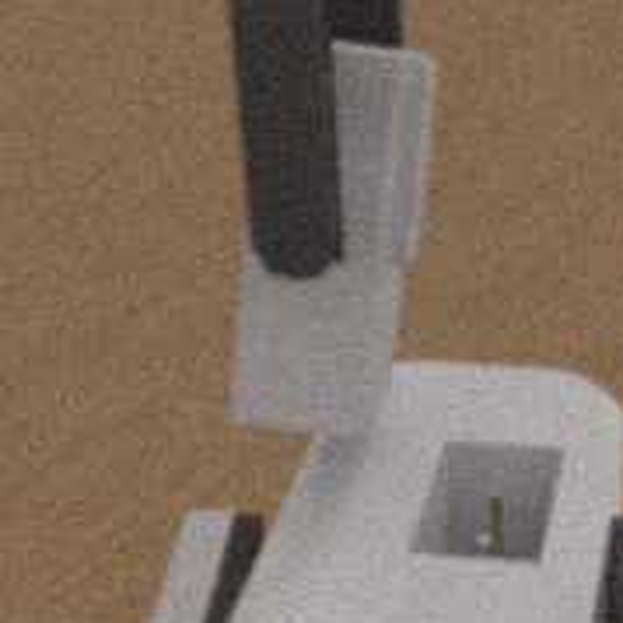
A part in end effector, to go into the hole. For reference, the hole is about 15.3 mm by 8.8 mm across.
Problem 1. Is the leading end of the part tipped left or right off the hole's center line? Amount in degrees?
8° left
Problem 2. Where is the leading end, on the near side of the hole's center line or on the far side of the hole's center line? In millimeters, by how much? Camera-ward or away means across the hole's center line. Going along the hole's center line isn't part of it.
6.3 mm to the far side
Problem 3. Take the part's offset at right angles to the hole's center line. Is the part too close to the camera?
No.
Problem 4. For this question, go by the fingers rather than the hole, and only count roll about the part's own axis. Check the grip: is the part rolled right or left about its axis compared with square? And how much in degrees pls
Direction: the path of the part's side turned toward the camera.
2° right
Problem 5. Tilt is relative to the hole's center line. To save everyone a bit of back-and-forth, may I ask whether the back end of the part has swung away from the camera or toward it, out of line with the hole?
Away
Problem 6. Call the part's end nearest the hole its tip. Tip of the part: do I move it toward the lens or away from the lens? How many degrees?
Away from the lens, 16°
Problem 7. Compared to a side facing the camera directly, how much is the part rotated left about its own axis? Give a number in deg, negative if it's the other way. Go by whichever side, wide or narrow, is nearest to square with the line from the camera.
9
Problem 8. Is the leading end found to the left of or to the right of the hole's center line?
left
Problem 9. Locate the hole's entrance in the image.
x=490, y=498
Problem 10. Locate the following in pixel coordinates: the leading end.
x=314, y=409
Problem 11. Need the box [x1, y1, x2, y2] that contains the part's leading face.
[230, 381, 389, 440]
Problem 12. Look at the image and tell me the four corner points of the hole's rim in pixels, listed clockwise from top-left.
x=445, y=440, x=565, y=448, x=540, y=563, x=407, y=553
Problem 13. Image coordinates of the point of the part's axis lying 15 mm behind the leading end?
x=334, y=189
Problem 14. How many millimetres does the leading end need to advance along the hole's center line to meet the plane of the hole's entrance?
3.9 mm
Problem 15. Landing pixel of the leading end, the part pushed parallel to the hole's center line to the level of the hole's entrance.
x=318, y=458
